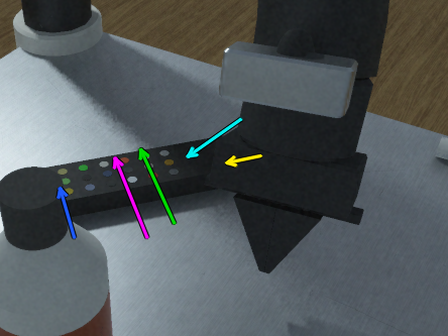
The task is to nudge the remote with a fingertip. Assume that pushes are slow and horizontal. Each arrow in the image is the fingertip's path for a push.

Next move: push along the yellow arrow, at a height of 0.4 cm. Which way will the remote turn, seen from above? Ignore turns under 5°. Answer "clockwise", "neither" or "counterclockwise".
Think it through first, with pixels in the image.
The push goes from (260, 155) to (226, 162).
In the image, it goes mostly left.
The center of mass is at (143, 175). Projected to the push's height, it's at (143, 180).
The push's line passes through the center of mass.
Pushing left, through the center of mass, slides it with almost no turn.
Answer: neither
